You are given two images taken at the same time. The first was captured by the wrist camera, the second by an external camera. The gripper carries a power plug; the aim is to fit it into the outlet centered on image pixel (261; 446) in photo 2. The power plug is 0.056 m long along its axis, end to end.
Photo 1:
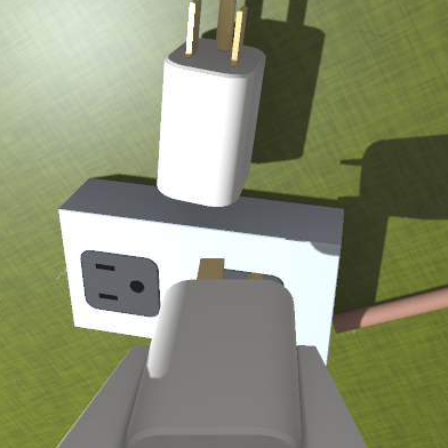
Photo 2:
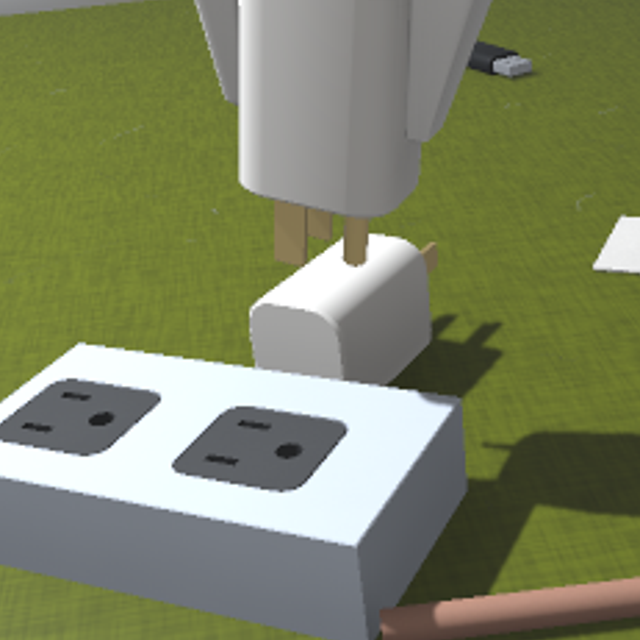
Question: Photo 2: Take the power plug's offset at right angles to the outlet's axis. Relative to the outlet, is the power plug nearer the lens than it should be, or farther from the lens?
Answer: Farther

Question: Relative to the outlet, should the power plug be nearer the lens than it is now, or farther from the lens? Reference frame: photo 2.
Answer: Nearer

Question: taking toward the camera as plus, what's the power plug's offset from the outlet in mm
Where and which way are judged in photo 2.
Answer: -25 mm

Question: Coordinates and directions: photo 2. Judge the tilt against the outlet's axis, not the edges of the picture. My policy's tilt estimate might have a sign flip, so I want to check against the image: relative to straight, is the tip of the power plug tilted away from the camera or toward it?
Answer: The tip is tilted away from the camera.

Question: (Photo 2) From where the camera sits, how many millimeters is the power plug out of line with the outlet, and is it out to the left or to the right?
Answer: 18 mm, to the right

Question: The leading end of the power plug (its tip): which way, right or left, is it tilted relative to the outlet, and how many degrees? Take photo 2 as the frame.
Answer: Left, 8°

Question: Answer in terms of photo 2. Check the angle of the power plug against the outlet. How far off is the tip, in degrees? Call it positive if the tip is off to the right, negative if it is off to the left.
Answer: -8°

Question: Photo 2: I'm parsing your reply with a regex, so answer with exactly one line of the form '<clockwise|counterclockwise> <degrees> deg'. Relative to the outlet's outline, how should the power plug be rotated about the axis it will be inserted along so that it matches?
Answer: clockwise 3 deg
